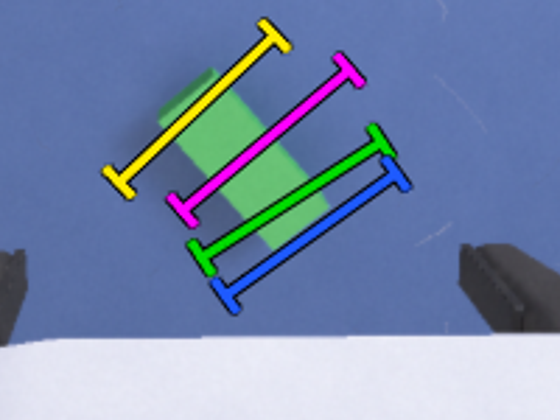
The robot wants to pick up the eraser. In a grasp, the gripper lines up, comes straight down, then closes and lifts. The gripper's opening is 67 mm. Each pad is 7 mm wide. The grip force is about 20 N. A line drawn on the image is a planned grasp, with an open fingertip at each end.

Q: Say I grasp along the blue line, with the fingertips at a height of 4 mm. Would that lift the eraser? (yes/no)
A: no
